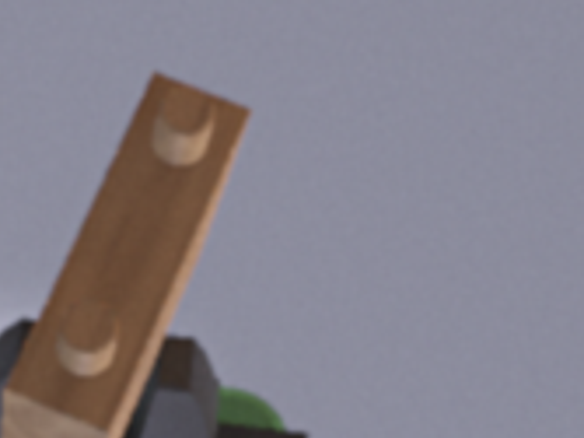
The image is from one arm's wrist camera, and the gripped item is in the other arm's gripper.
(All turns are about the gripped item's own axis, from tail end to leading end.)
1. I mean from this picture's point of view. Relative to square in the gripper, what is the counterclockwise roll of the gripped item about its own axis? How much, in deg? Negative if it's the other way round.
-17
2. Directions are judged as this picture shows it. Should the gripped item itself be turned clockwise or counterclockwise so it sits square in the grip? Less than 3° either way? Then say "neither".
counterclockwise
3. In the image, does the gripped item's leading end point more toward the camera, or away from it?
toward
